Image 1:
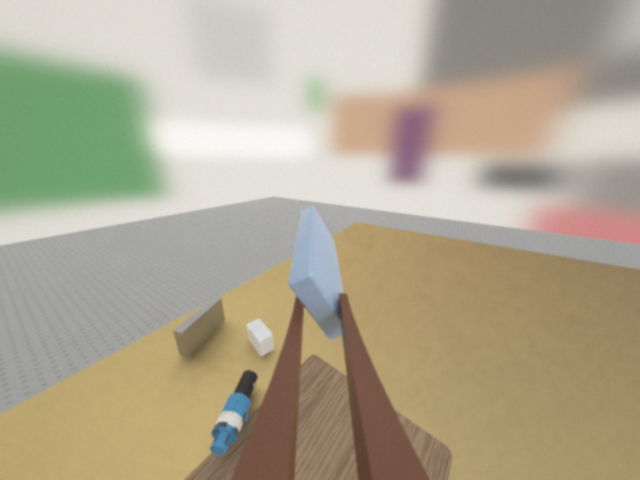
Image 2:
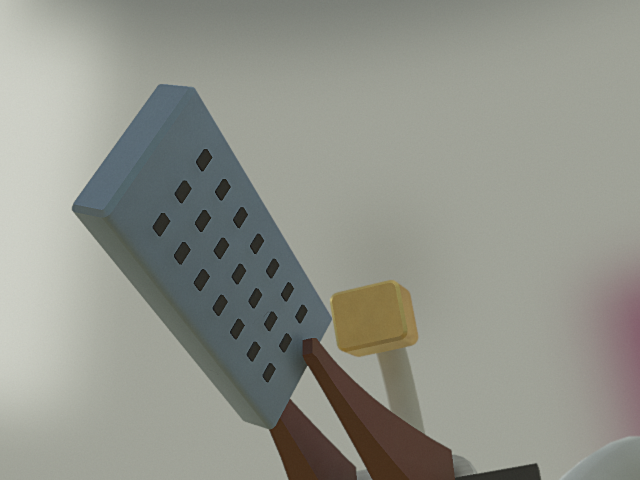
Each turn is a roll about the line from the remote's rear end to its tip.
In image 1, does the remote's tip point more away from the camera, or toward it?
Away
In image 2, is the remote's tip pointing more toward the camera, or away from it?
Toward
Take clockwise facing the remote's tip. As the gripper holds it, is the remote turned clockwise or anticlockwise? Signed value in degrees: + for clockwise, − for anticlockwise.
29
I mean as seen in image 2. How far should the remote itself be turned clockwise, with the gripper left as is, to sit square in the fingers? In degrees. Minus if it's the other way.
-29
